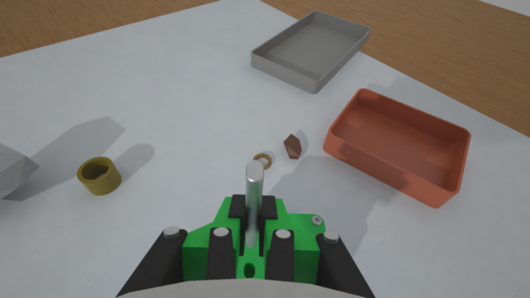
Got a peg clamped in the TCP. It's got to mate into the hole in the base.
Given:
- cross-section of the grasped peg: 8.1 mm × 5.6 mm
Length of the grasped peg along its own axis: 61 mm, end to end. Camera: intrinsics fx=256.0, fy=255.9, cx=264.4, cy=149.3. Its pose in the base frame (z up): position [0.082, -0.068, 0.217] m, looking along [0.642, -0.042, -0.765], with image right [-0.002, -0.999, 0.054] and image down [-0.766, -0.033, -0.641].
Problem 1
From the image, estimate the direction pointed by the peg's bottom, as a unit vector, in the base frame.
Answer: [0.02, 0.00, -1.00]
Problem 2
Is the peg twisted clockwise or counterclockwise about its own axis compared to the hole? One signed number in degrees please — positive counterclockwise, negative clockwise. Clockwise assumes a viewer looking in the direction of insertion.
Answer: -1
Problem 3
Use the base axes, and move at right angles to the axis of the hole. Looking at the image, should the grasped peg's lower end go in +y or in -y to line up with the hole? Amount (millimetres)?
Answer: 0.7 mm +y
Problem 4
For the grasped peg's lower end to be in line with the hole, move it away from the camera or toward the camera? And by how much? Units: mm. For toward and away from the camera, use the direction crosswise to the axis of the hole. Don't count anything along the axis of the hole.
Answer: 4.7 mm toward
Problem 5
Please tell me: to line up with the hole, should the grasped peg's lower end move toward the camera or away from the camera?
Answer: toward
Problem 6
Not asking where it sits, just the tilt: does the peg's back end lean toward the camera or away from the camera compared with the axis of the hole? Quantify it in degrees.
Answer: 1° toward
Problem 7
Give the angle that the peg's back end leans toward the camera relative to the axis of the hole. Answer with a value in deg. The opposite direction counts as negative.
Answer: +1
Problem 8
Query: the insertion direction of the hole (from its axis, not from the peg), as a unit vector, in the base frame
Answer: [0.00, 0.00, -1.00]
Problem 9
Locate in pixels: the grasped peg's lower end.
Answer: [251, 240]
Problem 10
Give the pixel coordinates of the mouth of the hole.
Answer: [249, 270]
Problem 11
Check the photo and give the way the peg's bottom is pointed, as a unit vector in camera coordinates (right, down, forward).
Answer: [-0.06, 0.63, 0.78]
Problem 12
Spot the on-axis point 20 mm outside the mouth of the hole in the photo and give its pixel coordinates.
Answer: [249, 259]
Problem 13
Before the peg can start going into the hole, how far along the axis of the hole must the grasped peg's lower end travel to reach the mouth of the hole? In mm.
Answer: Hard to tell from nearly end-on: about 26 to 44 mm. A look from the side would settle it.
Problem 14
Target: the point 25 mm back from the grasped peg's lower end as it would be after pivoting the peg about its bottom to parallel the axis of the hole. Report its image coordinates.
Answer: [252, 218]
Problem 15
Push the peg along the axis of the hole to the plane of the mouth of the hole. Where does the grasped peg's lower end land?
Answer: [251, 261]
